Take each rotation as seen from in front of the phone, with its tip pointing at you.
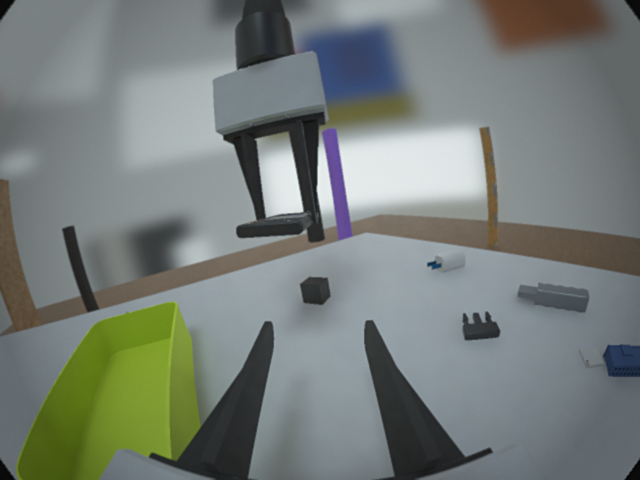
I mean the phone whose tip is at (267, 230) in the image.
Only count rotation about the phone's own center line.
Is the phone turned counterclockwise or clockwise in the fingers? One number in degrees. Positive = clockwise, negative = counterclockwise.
5
